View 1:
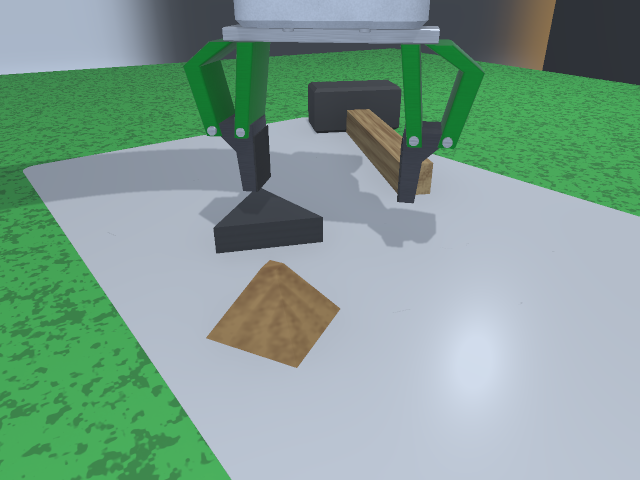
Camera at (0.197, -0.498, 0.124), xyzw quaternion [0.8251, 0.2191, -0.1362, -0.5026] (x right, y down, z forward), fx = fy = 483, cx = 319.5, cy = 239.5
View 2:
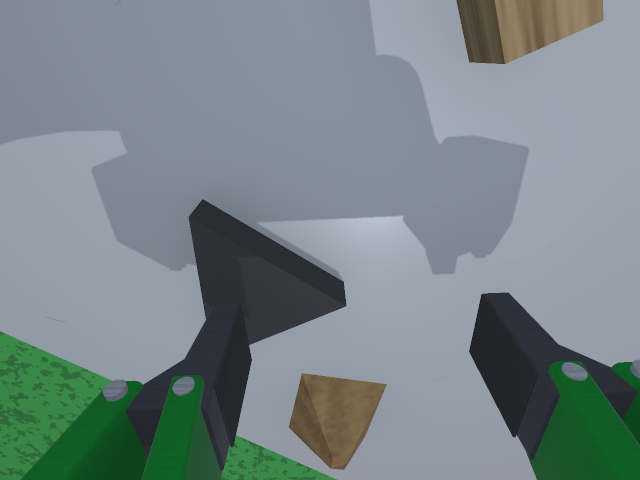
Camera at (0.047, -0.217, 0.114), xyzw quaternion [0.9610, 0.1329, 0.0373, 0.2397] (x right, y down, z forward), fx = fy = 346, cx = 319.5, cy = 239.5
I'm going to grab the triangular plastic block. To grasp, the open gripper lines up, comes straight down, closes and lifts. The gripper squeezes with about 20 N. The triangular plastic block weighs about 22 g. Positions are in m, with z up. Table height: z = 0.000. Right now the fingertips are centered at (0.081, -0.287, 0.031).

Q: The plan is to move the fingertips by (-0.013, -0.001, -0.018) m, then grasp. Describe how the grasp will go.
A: A finger hits the triangular plastic block on the way in.

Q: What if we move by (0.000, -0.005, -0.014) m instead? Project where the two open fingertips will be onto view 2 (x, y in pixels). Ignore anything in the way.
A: (251, 316) and (452, 308)

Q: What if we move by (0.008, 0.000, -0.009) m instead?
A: (275, 320) and (486, 311)

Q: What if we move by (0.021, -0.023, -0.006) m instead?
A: (294, 377) and (489, 370)
